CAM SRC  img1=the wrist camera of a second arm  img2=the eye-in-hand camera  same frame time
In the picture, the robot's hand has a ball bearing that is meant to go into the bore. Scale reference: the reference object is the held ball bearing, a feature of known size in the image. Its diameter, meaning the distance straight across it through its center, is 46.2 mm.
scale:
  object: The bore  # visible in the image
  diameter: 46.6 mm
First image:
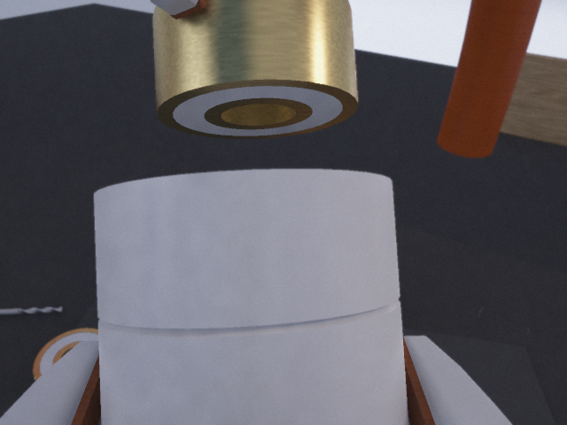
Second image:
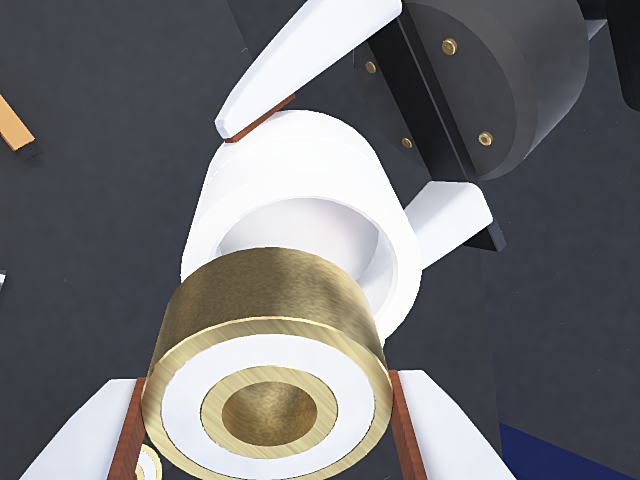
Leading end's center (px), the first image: (258, 115)
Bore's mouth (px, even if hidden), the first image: (246, 193)
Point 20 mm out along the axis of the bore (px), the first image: (241, 102)
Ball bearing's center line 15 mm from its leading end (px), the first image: (255, 53)
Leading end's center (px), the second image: (270, 336)
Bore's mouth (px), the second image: (303, 282)
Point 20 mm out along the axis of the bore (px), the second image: (307, 335)
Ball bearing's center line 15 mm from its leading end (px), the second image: (270, 387)
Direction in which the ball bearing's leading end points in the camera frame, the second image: [-0.07, -0.52, 0.85]
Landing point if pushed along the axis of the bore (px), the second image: (270, 285)
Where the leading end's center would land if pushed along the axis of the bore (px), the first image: (262, 196)
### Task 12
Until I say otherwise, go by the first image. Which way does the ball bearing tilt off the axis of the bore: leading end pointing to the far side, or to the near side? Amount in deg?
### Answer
Far side, 0.1°
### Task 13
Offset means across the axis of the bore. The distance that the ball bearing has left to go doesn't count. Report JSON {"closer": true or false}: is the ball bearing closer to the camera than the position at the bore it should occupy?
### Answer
{"closer": false}
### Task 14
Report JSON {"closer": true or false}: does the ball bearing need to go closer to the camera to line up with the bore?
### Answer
{"closer": true}
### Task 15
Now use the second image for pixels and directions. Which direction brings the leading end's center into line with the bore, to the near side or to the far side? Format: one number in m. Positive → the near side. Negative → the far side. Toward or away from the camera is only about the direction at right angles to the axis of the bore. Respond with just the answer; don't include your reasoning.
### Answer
0.001
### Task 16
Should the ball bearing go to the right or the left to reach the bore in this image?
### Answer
The right
